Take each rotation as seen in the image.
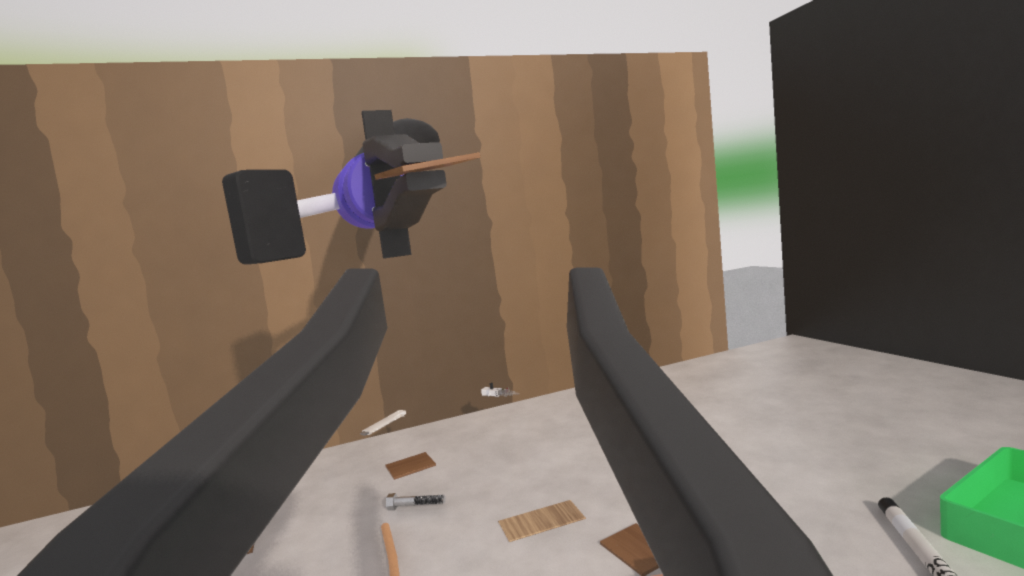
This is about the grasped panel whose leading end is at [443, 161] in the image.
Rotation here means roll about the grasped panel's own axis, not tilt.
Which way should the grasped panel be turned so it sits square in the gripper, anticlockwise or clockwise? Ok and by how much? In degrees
Clockwise, 7°
